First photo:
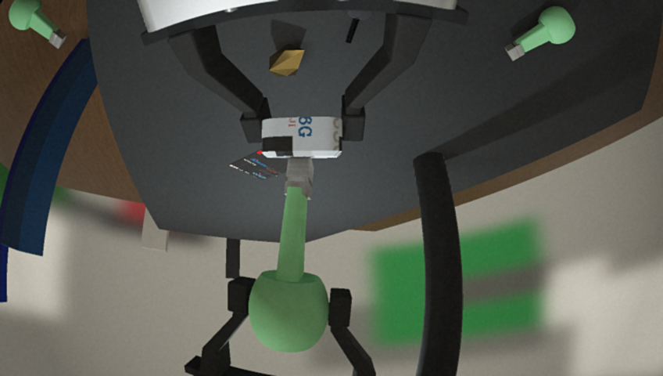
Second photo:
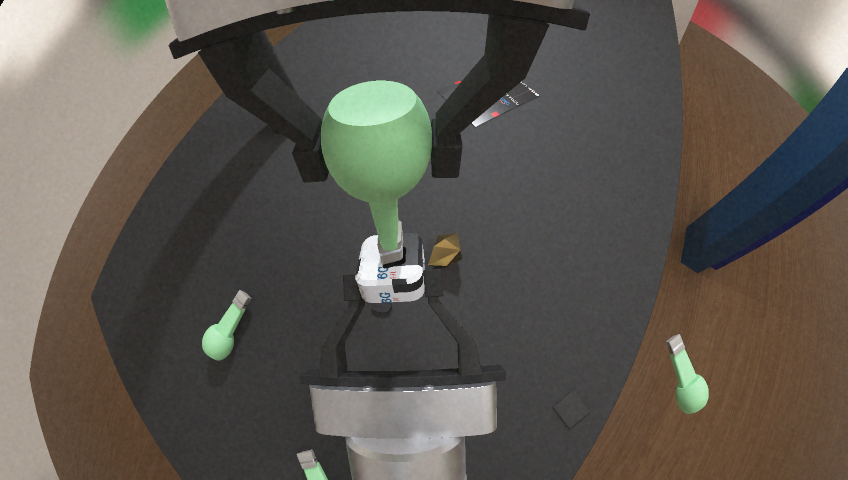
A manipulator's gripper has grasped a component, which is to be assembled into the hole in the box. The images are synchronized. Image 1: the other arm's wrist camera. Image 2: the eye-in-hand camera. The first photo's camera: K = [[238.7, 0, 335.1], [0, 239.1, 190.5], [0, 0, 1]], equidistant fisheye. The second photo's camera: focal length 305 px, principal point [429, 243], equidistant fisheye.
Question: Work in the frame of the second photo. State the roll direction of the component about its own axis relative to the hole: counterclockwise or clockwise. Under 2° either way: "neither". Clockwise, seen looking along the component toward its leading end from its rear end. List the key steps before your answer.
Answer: Across its leading end, its midline runs from [382, 250] to [402, 249]
Matched to the hole, that would run from [382, 250] to [402, 249]
So it's rolled about 0°
=> neither
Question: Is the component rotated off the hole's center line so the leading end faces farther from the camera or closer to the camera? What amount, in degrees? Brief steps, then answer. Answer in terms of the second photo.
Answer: If it were straight, the component would be seen about 49° from end-on
It's seen about 32° from end-on
Its rear end leans 49 - 32 = 17° closer to the camera, so its leading end points farther from the camera
=> Farther, 17°
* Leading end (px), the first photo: [301, 161]
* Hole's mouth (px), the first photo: [298, 157]
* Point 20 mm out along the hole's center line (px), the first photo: [299, 197]
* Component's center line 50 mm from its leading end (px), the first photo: [291, 263]
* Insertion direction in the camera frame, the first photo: [0.00, -0.99, -0.12]
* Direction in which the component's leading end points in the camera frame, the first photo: [0.08, -0.98, 0.16]
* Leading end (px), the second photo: [392, 250]
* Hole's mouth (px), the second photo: [394, 255]
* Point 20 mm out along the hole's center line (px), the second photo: [389, 226]
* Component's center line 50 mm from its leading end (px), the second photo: [382, 185]
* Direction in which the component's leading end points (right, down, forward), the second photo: [-0.02, 0.55, 0.84]
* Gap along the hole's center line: 2.2 mm
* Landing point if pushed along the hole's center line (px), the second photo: [393, 253]
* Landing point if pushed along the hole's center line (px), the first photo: [301, 157]
